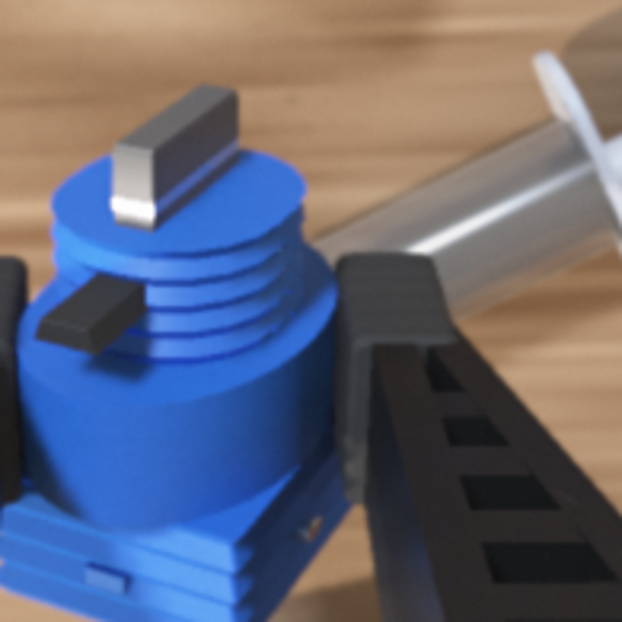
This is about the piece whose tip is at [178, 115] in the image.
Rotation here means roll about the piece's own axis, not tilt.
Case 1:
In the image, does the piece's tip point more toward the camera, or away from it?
Toward
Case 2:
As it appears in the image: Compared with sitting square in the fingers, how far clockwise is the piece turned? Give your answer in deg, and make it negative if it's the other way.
28
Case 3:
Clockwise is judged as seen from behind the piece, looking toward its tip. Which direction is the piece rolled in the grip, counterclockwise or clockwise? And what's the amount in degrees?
28° counterclockwise
